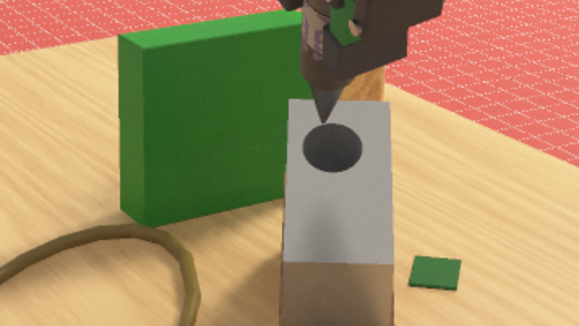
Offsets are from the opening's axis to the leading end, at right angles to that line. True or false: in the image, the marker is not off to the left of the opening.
False
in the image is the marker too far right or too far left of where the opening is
too far left
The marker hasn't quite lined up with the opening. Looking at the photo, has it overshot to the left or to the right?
It has overshot to the left.
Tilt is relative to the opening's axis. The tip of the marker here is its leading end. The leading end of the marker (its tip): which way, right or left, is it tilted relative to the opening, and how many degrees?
Left, 2°
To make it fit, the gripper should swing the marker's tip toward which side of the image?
Right
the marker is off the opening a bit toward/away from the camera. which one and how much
toward, 8.0 mm
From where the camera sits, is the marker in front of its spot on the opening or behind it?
in front
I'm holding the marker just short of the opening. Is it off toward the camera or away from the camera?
It's off toward the camera.
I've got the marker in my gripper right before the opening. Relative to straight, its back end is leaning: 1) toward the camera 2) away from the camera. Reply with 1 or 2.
1
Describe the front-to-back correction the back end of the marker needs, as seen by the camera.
Leaning away from the camera
